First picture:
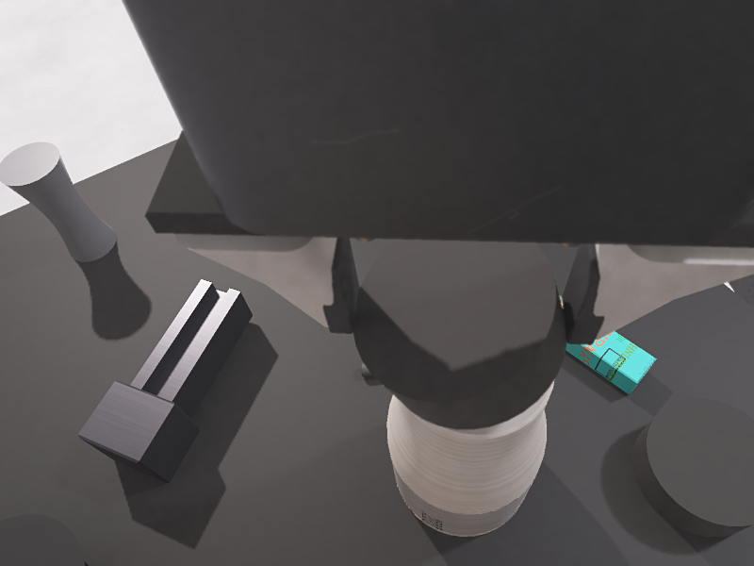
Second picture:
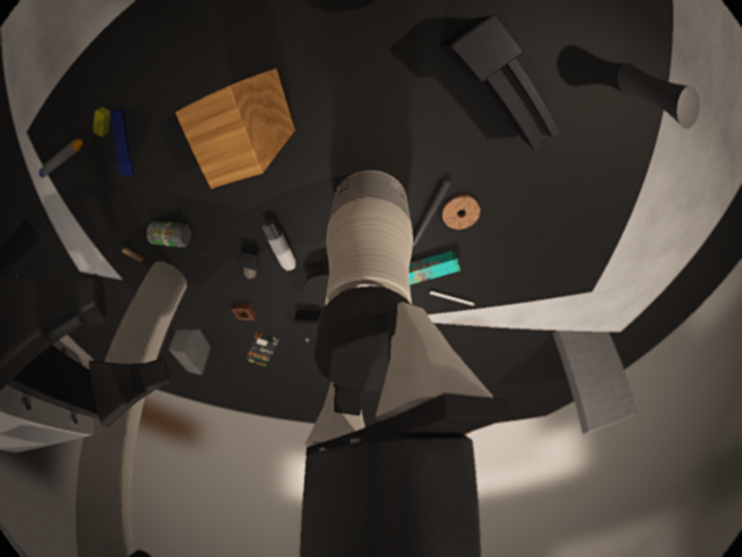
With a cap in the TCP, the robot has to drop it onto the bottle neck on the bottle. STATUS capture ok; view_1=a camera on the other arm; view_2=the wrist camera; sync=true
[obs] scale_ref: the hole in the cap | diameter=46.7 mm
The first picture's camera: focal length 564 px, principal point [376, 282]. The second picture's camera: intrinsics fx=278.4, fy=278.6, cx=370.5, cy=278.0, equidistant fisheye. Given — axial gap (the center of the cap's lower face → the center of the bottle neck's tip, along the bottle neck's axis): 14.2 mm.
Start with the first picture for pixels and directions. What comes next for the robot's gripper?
Tilt the cap's rear end 17° to the right and 5° further from the camera, pivoting on its leading end. Shift the cap 1.6 mm to the right and 0.9 mm further from the camera. Then slide it straight on.
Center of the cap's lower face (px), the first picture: [469, 337]
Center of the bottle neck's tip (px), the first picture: [473, 359]
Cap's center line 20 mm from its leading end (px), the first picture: [448, 302]
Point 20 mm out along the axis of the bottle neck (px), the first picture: [477, 324]
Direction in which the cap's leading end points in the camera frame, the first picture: [0.38, 0.50, 0.78]
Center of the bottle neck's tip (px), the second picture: [368, 307]
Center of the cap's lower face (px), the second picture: [367, 328]
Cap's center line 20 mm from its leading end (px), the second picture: [370, 357]
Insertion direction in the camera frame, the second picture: [0.01, -0.74, 0.67]
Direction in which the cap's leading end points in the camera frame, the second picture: [-0.07, -0.51, 0.86]
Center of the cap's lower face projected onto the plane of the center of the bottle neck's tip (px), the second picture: [368, 305]
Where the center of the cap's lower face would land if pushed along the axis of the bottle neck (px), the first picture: [467, 361]

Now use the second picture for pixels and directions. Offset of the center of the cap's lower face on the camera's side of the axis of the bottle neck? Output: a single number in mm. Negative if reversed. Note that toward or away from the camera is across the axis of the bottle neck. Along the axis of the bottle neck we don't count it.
1.8

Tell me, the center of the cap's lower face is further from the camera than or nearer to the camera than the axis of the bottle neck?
Nearer
